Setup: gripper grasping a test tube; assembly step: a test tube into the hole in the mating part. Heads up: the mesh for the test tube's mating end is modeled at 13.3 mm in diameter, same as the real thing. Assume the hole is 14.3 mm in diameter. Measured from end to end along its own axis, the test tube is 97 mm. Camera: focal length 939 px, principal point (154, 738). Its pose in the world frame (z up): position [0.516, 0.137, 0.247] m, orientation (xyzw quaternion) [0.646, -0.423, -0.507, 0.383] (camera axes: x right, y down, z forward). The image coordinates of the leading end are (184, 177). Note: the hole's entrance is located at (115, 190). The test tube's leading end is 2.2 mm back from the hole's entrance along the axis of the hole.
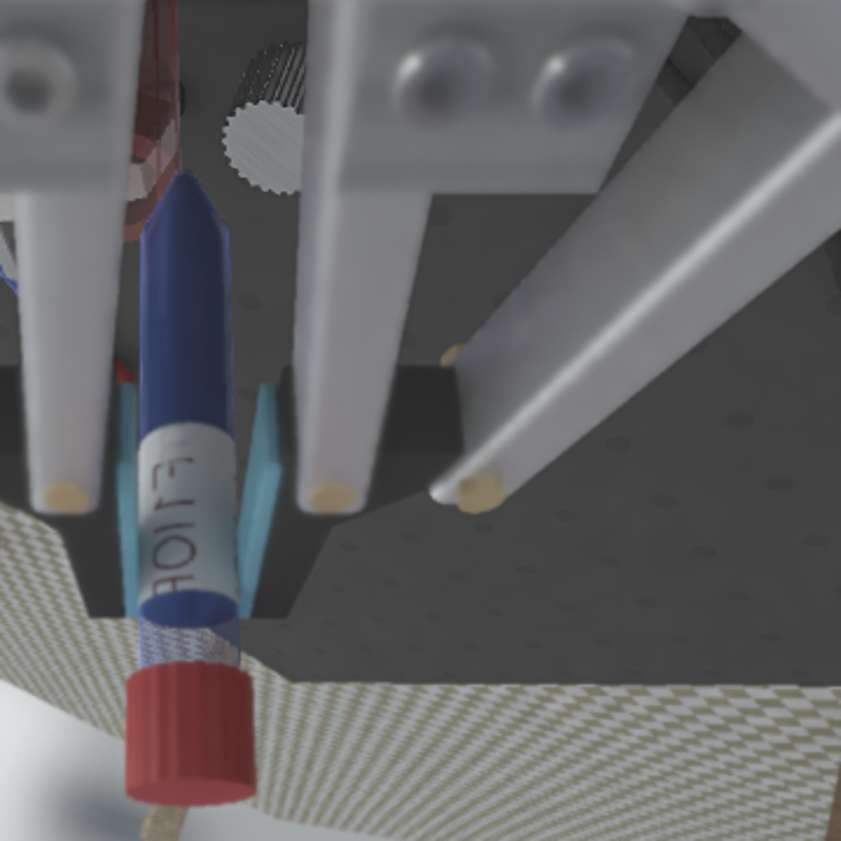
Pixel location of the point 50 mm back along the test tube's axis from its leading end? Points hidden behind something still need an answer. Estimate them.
(187, 464)
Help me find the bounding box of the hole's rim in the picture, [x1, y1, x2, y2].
[70, 150, 160, 226]
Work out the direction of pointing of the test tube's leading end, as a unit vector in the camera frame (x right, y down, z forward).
[0.00, -0.96, 0.27]
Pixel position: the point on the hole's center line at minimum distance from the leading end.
(115, 201)
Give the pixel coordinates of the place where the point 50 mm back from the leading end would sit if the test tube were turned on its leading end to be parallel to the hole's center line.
(191, 459)
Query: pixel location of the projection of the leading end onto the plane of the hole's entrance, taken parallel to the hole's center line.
(184, 166)
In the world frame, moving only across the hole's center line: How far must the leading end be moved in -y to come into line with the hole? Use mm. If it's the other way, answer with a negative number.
-9.3
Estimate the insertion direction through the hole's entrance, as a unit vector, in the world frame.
[-0.14, 0.32, -0.94]
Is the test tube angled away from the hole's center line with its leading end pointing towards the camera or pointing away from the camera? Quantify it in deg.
Towards, 1 deg
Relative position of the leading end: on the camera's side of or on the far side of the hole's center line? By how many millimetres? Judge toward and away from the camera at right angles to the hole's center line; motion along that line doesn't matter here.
Camera's side, 4.2 mm
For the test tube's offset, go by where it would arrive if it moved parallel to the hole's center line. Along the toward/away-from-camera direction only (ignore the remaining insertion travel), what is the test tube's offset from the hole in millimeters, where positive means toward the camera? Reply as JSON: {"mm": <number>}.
{"mm": 4.2}
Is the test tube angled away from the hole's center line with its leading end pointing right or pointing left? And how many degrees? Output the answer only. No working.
Right, 1 deg
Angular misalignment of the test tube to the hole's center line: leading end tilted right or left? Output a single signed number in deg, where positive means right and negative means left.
1
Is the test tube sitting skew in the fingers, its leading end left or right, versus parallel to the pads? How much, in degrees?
0 deg
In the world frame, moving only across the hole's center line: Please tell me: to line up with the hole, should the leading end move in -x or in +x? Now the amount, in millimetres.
-x, 5.6 mm
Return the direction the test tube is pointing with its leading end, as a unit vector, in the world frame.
[-0.11, 0.32, -0.94]
